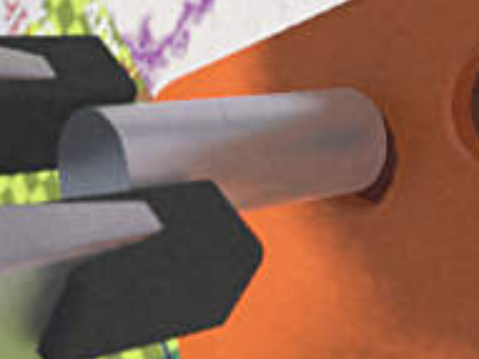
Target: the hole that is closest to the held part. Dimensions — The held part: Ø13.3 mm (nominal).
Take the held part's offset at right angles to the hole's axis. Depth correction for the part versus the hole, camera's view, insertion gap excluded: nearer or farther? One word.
farther
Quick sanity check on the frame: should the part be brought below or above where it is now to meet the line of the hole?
Below
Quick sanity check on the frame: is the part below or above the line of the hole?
Above
